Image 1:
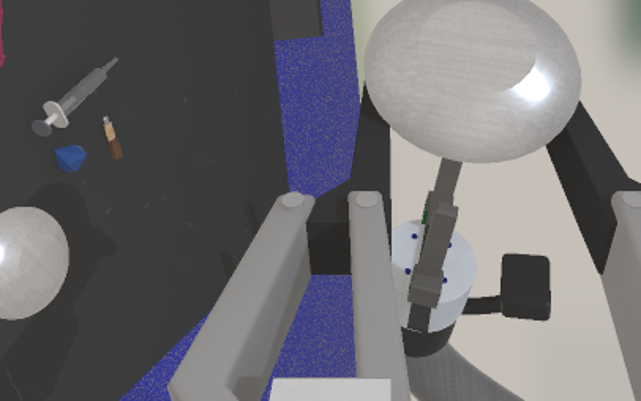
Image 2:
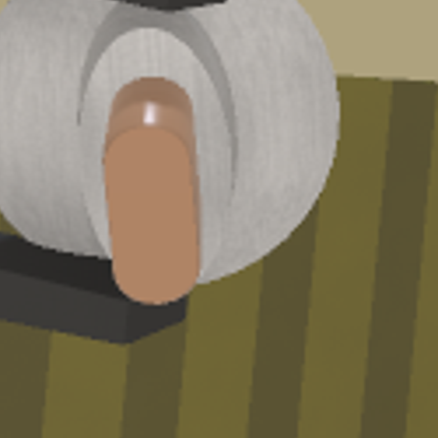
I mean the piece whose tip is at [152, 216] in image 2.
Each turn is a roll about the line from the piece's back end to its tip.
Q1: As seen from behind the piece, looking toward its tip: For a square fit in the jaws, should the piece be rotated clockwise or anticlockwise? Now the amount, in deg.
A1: Anticlockwise, 11°
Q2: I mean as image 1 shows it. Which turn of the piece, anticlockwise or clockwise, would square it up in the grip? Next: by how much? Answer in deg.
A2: Anticlockwise, 11°
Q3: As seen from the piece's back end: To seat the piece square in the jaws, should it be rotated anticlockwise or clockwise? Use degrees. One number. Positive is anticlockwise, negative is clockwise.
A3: 11
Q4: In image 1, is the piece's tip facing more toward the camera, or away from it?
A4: Away
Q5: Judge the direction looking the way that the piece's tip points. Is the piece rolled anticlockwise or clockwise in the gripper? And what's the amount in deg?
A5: Clockwise, 11°
